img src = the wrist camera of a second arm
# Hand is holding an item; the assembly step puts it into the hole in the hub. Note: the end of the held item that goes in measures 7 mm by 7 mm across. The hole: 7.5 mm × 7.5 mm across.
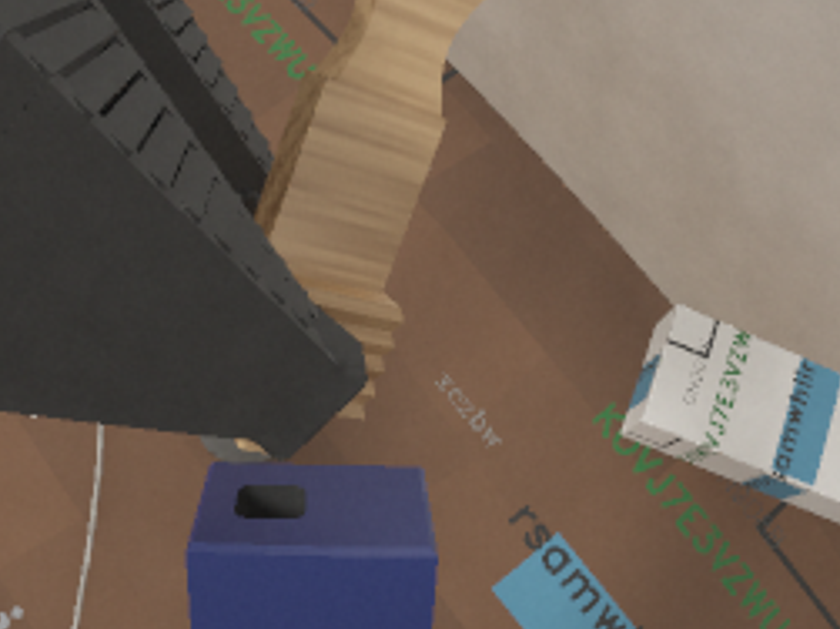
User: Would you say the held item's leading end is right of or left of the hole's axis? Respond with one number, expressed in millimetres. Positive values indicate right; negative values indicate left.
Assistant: -2.0

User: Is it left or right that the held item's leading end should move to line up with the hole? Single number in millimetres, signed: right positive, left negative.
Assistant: 2.0

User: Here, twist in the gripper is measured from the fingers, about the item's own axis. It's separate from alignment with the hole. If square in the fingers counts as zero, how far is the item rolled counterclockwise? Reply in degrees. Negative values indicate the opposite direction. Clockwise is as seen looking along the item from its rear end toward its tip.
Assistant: 20

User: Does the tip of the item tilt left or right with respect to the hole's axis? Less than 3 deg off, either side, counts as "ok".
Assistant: left

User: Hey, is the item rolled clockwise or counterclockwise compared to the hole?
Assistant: counterclockwise

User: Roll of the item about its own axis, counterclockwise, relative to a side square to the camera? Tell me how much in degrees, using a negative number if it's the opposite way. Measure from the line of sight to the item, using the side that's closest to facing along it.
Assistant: 29

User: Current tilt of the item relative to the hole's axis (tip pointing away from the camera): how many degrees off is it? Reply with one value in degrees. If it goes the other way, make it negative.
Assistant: -1
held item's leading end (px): (251, 443)
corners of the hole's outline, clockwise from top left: (239, 484), (307, 485), (304, 519), (232, 517)
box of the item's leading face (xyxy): [229, 432, 273, 454]
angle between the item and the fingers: 67 deg
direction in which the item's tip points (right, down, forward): [-0.33, 0.90, 0.27]
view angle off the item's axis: 67 deg

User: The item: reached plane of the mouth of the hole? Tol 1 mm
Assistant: no
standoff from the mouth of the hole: 7.3 mm
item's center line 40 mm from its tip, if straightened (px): (247, 42)
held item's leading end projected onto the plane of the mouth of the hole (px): (252, 505)
